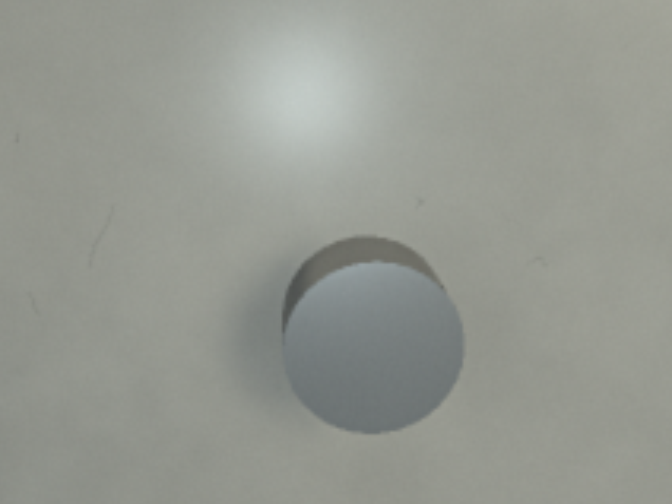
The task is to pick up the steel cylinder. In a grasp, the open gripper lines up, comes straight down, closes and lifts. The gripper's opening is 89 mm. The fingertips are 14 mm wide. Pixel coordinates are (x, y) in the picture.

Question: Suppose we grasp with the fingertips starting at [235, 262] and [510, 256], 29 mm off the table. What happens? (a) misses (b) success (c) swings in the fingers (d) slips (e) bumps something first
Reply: d
